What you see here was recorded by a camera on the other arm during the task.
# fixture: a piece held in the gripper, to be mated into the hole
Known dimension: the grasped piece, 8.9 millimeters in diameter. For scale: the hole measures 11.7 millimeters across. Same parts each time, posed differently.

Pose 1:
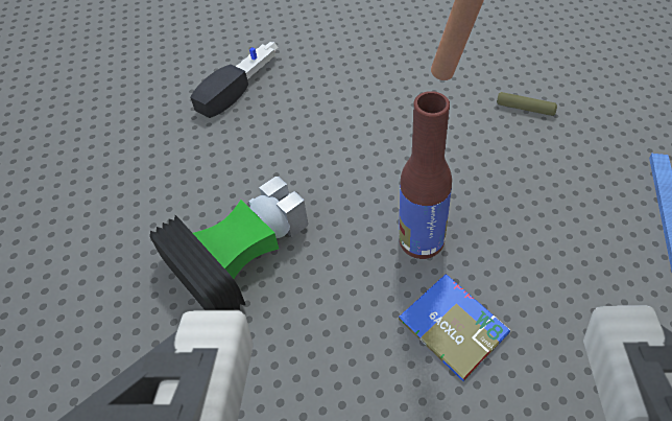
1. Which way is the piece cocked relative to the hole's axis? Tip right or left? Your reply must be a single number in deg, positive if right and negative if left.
-10.4
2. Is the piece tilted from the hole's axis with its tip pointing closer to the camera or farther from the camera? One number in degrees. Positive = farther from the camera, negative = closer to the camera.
9.0
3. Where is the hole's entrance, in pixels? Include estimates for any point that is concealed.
[431, 102]

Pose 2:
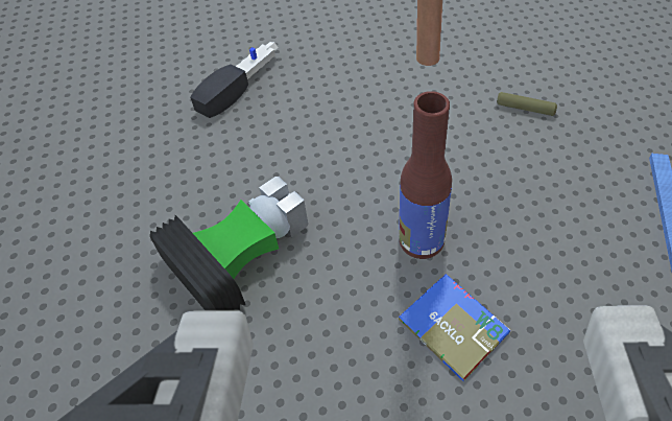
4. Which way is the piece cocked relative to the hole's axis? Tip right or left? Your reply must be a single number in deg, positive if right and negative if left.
1.1
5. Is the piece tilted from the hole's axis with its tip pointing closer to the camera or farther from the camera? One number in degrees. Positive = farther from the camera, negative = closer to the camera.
-1.6
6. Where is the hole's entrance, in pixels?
[431, 102]

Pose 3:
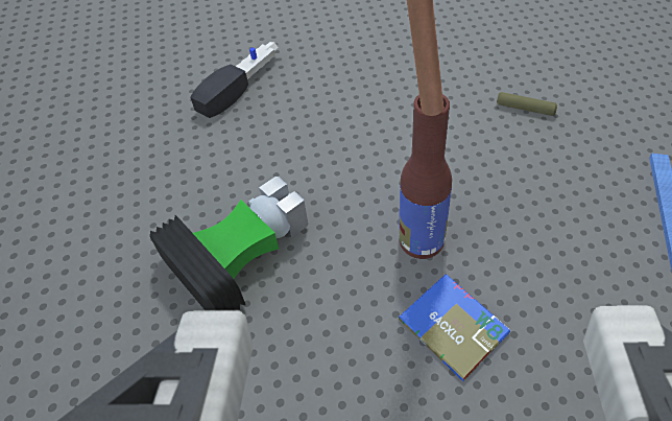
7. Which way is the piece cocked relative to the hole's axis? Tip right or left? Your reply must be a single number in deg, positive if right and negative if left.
8.5
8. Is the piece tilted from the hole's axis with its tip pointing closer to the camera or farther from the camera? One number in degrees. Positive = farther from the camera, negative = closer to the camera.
-4.1
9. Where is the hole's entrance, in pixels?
[431, 102]

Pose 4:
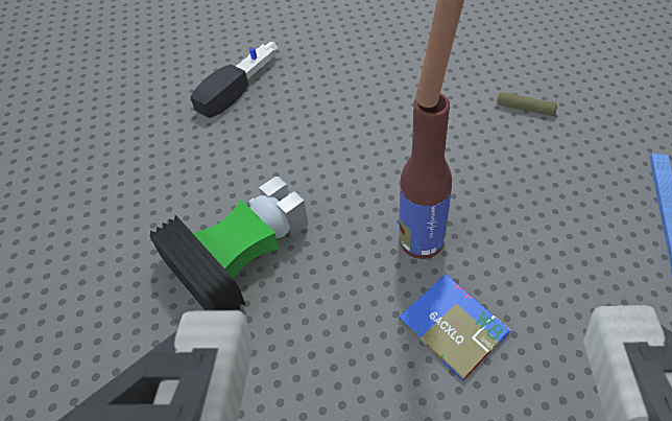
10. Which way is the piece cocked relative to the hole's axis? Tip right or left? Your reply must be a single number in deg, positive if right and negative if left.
-7.1
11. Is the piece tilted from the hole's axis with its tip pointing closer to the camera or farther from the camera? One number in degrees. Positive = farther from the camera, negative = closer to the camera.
0.7
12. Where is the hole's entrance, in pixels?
[431, 102]

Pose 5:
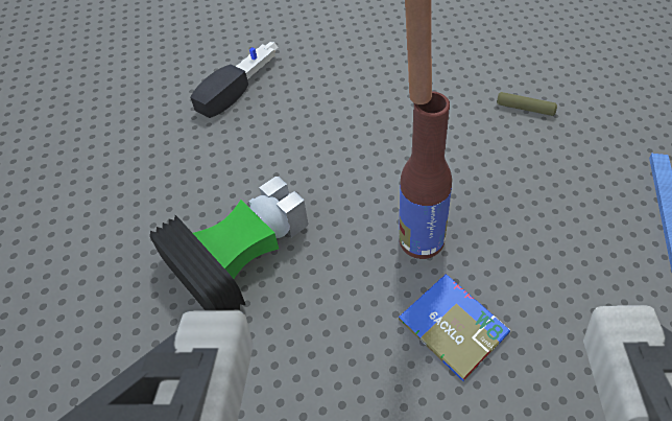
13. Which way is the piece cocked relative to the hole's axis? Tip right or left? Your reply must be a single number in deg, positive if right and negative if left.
3.0
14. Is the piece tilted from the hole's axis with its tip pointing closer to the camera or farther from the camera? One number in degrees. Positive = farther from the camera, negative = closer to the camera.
5.2
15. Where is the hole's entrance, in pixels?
[431, 102]

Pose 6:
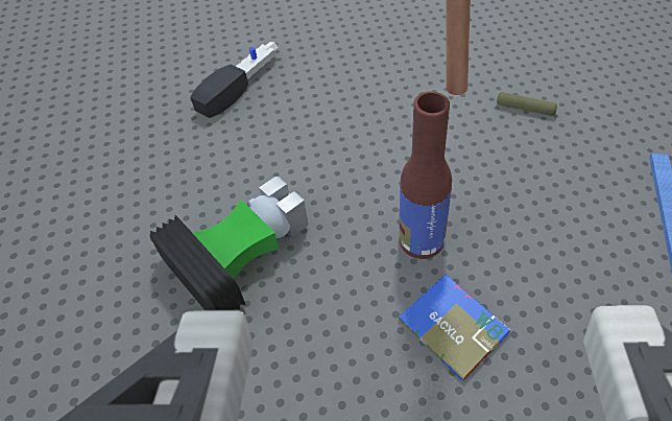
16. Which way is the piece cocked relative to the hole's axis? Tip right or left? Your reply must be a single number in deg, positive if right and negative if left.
4.3
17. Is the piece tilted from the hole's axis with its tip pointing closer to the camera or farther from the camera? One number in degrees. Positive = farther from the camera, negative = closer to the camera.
-4.1
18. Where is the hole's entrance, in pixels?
[431, 102]

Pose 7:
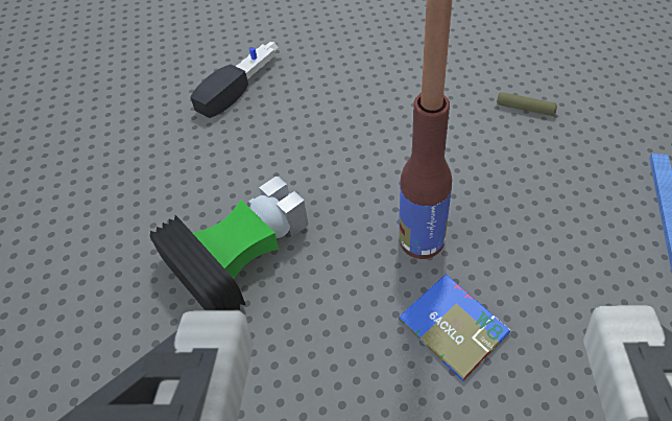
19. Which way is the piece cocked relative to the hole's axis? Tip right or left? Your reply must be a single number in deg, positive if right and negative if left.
0.0
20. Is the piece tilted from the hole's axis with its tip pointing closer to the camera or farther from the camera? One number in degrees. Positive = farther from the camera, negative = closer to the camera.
0.0
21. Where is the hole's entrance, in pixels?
[431, 102]

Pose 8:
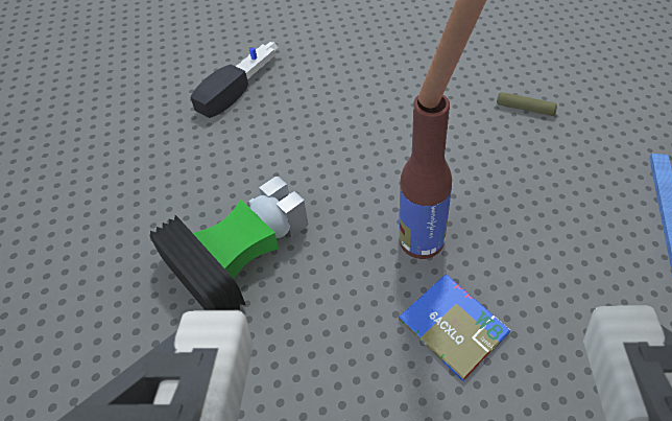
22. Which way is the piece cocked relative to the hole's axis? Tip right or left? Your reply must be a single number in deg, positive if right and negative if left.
-10.9
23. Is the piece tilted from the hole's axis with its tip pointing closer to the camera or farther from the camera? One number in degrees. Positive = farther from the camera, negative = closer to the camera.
13.8
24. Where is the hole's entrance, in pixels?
[431, 102]
